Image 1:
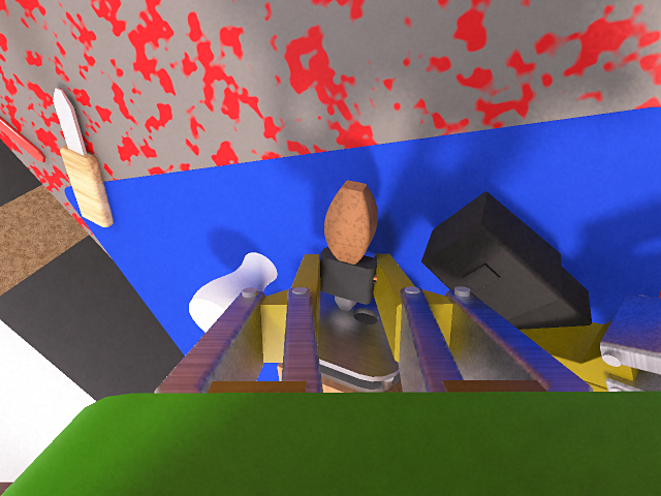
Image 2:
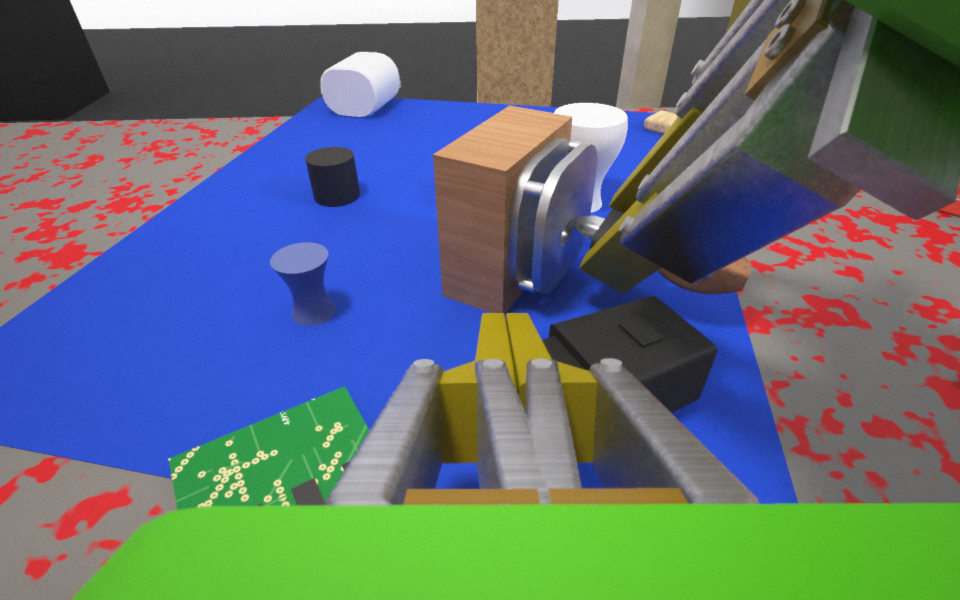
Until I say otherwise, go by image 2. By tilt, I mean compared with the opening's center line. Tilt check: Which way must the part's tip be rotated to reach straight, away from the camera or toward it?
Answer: The tip must be rotated 2° away from the camera.
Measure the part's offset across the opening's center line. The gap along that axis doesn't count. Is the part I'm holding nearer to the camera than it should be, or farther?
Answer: It's farther than it should be.
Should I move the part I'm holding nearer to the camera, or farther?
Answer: I should move it nearer.
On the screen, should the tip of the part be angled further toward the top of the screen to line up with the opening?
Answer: No
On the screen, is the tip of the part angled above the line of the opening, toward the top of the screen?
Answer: Yes
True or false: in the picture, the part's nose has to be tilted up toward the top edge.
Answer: False
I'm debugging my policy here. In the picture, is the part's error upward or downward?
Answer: Upward
